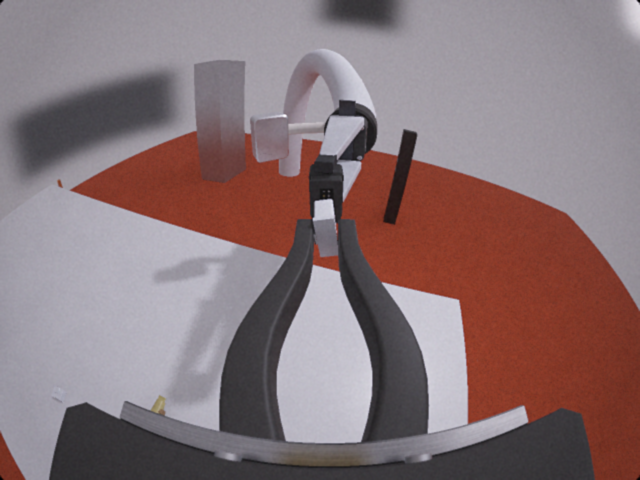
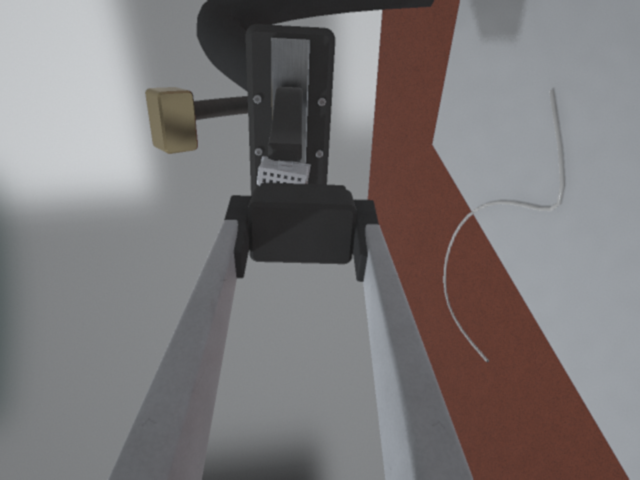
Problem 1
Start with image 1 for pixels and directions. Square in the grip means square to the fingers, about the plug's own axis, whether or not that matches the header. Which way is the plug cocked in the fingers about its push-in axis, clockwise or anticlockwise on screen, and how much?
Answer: anticlockwise, 7.4°
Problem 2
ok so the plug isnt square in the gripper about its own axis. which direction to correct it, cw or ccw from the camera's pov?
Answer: cw
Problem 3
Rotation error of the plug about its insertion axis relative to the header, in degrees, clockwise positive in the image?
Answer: -7.4
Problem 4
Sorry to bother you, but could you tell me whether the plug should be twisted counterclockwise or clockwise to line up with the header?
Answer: Clockwise
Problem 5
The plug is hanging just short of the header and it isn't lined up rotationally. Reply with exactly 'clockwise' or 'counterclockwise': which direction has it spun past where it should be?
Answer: counterclockwise
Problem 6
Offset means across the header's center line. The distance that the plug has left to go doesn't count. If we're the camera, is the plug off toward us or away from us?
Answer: toward us
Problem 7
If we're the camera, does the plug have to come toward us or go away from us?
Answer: away from us
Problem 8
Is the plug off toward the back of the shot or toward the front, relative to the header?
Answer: Toward the front
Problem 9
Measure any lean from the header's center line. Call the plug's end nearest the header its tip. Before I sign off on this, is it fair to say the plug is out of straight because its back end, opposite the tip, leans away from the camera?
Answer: Yes
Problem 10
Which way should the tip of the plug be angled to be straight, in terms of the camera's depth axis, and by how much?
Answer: Away from the camera, 2.7°
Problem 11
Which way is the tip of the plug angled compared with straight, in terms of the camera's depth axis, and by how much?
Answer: Toward the camera, 2.7°
